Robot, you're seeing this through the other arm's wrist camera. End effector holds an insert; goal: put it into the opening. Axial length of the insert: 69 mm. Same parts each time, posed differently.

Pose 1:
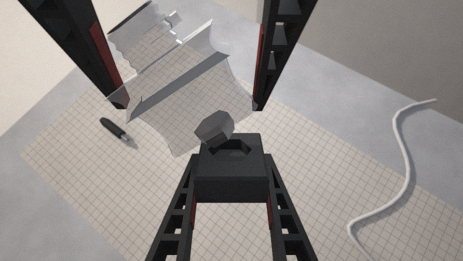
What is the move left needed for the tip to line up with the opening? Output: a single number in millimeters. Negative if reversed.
-4.5
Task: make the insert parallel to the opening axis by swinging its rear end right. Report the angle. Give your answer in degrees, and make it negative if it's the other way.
32
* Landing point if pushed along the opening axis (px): (221,150)
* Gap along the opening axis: 8.5 mm

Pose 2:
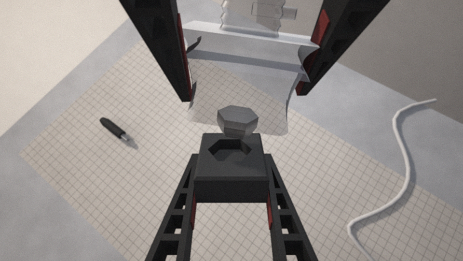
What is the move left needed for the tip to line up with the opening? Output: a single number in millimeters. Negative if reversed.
3.1
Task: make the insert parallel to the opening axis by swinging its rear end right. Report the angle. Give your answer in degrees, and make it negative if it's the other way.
-6
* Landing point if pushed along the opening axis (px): (235,149)
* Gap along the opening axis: 11.7 mm

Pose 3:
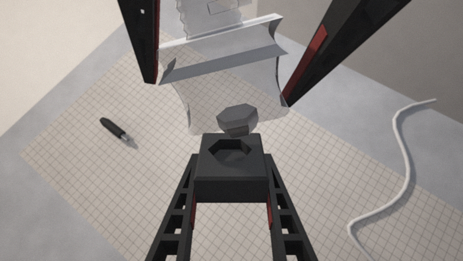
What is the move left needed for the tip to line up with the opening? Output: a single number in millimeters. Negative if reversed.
5.7
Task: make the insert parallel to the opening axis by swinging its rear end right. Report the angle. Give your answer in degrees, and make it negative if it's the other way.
14
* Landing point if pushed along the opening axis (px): (240,150)
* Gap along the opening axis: 12.8 mm

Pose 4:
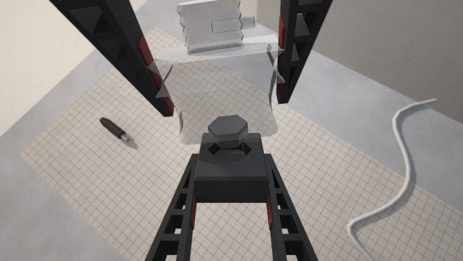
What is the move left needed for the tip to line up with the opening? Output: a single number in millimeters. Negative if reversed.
0.0
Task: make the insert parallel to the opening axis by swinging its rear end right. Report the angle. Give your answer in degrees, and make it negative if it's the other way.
7
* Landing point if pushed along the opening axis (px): (229,147)
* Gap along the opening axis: 4.8 mm

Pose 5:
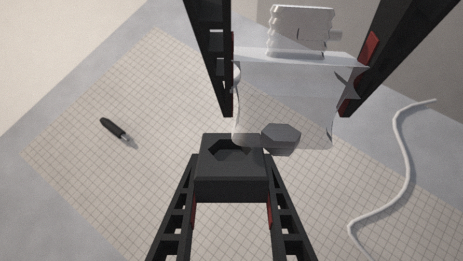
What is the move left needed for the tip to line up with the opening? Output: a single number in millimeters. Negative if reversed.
26.5
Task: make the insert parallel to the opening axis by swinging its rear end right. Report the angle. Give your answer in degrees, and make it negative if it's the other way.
-3
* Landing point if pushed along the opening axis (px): (278,151)
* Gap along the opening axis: 1.9 mm

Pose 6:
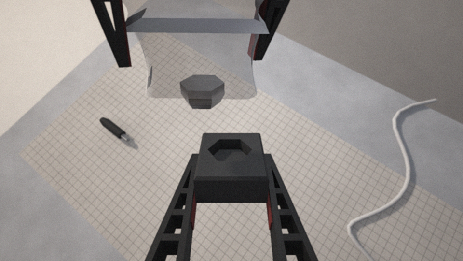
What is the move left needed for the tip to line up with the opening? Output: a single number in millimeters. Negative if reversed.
-13.0
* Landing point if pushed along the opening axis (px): (206,149)
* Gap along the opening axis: 28.4 mm

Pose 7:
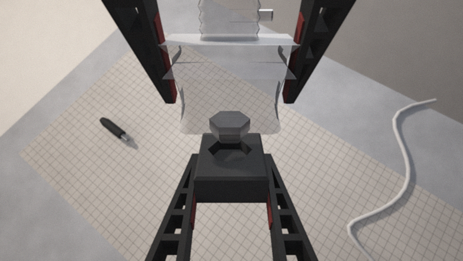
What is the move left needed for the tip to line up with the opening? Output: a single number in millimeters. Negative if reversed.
0.0
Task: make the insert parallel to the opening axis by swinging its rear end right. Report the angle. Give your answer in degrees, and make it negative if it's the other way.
0
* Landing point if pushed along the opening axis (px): (229,149)
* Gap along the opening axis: 8.6 mm

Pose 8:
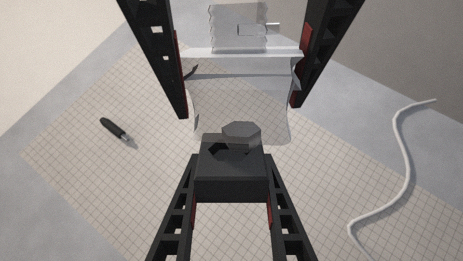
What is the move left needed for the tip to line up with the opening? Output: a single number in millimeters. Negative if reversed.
6.4
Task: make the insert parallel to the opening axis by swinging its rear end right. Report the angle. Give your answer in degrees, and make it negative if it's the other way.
3
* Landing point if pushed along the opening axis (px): (241,149)
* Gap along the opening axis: 2.8 mm
